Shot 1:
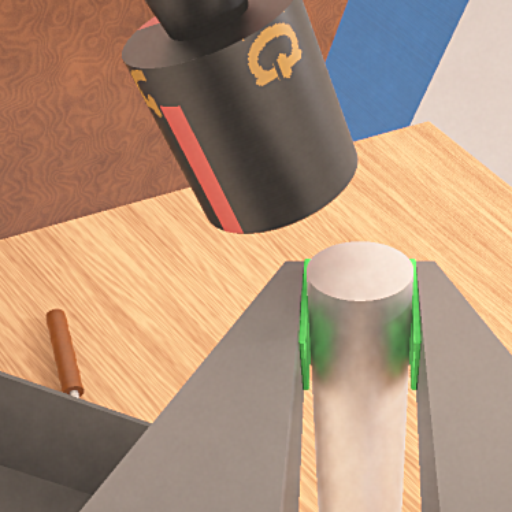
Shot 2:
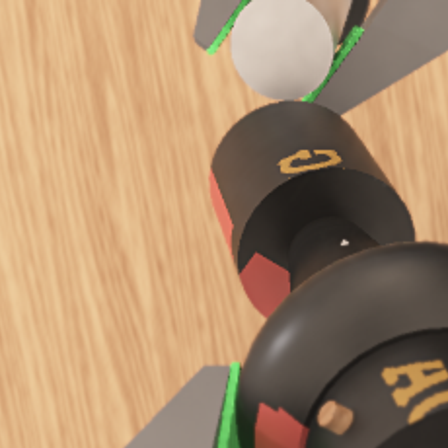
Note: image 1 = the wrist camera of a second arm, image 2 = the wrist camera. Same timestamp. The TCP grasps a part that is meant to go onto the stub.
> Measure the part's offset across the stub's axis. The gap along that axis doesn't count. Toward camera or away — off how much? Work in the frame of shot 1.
13 mm away from the camera.
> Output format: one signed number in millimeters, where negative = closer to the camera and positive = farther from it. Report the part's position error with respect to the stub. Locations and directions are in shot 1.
13
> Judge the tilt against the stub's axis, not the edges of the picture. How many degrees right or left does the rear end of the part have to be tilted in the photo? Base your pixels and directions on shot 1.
18° right.
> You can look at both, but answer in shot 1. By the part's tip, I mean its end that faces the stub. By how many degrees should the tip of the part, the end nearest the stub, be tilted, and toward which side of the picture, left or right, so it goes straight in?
18° to the left
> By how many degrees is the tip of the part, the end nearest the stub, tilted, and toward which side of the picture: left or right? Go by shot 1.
18° to the right
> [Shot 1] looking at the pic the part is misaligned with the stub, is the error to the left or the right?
to the left
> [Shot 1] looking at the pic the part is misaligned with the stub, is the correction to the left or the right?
to the right
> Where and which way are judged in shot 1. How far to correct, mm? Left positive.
-10 mm
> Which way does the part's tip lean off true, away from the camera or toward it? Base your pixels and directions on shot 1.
Away
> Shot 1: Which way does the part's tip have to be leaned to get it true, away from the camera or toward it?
Toward
